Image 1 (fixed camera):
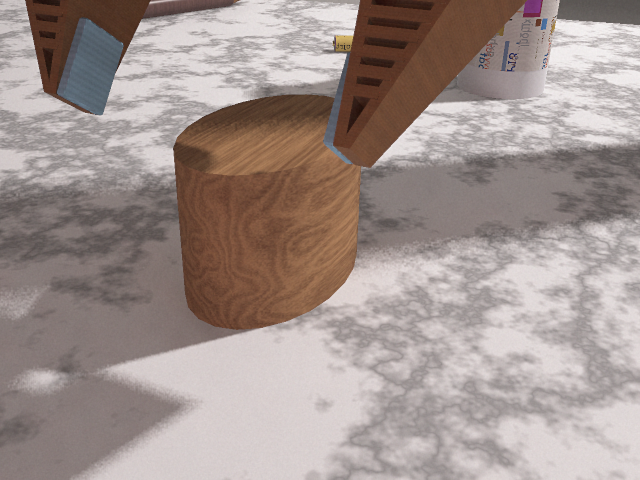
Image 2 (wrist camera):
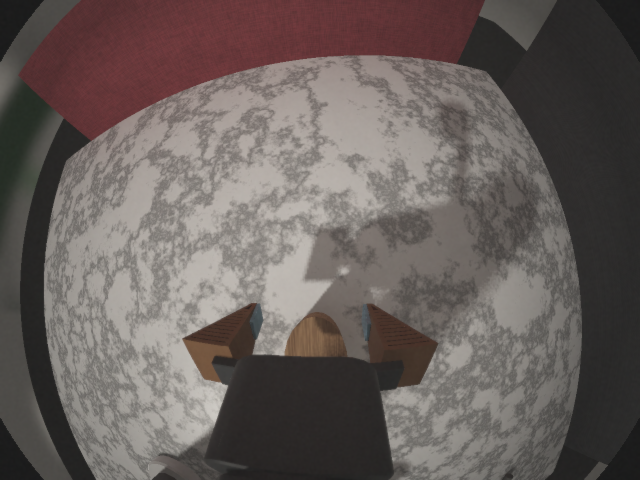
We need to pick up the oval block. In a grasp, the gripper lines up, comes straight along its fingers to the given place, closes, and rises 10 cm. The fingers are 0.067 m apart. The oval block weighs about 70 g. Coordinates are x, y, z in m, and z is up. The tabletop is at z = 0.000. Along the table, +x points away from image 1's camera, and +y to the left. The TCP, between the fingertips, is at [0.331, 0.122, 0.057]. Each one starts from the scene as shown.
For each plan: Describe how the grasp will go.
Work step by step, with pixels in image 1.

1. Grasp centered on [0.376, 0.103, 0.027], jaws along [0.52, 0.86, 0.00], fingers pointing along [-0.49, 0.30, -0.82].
Open fingertips: [201, 152] and [387, 200]
Their height above the table: 0.027 m
Way in: clear.
The fingers overlap it by 0.026 m from their tips.
Width at the pads: 0.045 m
Once gripped, the pads press on it about 5° from head-on.
Weight: about 70 g
Center of mass: [274, 200]
The pads can hold that.
Answer: It's held firmly, and lifts cleanly.

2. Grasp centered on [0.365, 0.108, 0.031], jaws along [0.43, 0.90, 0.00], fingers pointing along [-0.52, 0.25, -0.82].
Open fingertips: [174, 157] and [379, 200]
Their height above the table: 0.031 m
Way in: clear.
The fingers overlap it by 0.023 m from their tips.
Width at the pads: 0.046 m
Once gripped, the pads press on it head-on.
Weight: about 70 g
Center of mass: [274, 200]
The pads can hold that.
Answer: It's held firmly, and lifts cleanly.
